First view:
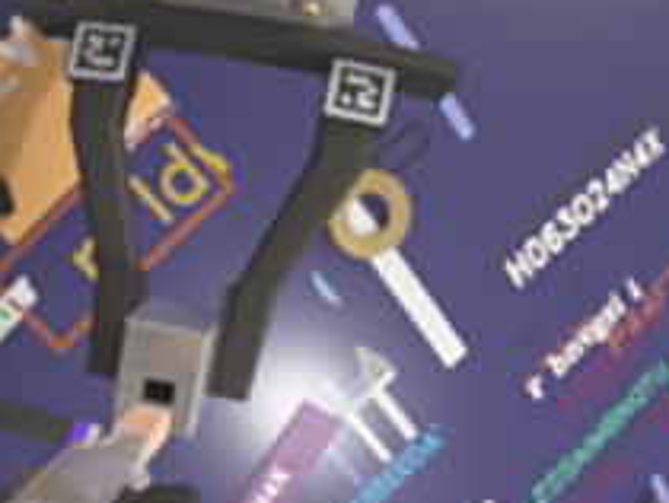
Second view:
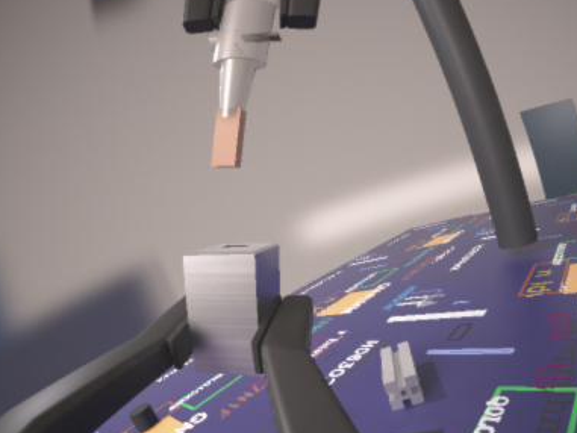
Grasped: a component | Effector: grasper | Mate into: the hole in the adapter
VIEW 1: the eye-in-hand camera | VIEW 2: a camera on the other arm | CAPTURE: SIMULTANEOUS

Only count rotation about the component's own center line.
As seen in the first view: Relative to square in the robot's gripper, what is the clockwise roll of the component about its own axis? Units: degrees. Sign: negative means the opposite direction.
+12
